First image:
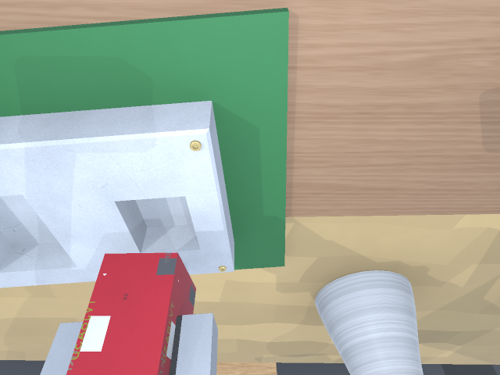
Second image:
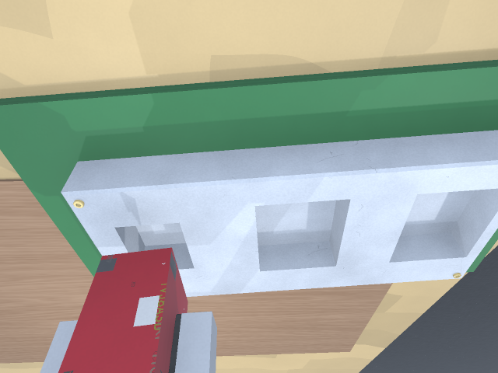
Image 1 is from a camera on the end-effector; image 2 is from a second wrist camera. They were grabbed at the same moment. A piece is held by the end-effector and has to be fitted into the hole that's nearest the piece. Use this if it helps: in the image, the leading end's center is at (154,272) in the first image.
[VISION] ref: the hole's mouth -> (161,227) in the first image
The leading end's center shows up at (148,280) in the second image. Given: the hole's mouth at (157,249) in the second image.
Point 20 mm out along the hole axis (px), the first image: (152,266)
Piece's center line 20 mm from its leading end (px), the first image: (144,324)
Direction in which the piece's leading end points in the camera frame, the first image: [0.02, -0.79, 0.62]
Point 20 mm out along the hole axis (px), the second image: (149,287)
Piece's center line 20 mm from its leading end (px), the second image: (139,323)
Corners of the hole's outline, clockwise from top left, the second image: (114,227), (179,222), (194,268), (138,272)
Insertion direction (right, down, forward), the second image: [-0.04, -0.69, 0.73]
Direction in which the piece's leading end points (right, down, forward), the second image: [-0.09, -0.56, 0.82]
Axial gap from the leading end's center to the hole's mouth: 19.4 mm
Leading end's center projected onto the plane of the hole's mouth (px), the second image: (156,243)
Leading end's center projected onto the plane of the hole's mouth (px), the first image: (162,234)
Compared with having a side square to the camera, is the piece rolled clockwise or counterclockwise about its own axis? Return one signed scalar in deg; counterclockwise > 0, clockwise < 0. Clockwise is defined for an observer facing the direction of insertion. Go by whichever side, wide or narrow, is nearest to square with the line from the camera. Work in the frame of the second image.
+21.3
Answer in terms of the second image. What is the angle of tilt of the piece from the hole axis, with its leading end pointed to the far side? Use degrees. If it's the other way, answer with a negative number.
+9.2
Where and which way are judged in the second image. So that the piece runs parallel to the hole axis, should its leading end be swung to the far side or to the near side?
Near side
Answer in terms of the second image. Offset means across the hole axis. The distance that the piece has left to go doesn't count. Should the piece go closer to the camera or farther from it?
Farther
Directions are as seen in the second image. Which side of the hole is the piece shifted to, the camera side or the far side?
The camera side, 4.8 mm.
